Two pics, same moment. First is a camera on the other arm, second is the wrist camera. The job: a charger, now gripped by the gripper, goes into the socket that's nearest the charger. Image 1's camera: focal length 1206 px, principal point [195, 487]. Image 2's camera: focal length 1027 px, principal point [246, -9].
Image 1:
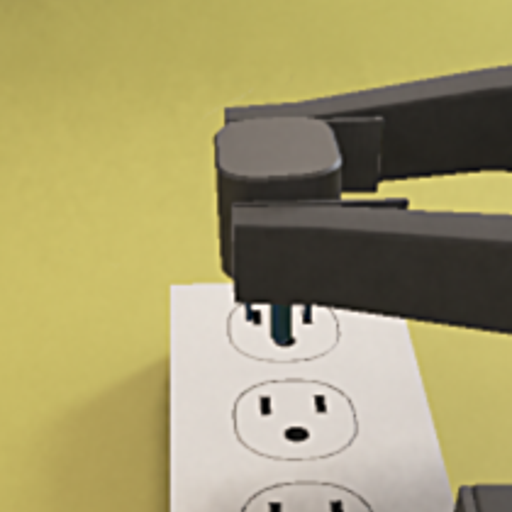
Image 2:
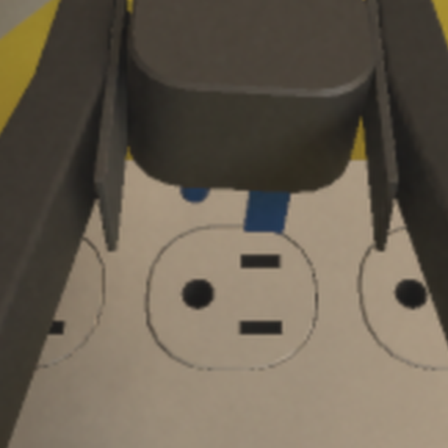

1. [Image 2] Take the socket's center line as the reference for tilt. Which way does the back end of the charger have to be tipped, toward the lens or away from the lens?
Toward the lens
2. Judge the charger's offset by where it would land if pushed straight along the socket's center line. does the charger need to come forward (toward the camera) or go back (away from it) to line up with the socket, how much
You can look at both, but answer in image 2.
forward, 4.0 mm
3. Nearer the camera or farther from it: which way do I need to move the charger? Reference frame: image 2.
Nearer the camera.
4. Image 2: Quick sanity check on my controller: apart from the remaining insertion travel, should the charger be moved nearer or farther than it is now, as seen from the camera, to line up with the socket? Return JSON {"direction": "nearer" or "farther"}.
{"direction": "nearer"}
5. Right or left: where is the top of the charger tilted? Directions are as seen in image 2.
right
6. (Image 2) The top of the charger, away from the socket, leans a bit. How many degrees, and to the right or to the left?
5° to the right
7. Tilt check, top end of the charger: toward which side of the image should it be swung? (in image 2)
Left
